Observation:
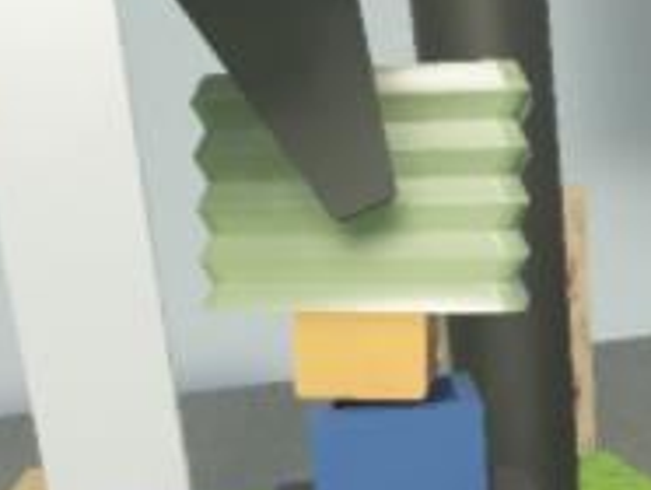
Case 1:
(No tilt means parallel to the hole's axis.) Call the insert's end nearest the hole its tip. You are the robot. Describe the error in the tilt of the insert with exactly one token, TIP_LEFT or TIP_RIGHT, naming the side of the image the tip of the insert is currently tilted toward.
TIP_LEFT
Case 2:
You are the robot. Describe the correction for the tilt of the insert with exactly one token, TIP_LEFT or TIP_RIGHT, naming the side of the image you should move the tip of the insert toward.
TIP_RIGHT
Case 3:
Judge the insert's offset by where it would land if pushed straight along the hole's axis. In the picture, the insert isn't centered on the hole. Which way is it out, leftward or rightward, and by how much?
Leftward, 3.5 mm
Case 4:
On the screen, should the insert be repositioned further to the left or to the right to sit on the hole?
It should be repositioned further to the right.
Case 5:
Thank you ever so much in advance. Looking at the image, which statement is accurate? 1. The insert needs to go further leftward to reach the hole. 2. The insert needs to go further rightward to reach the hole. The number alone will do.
2
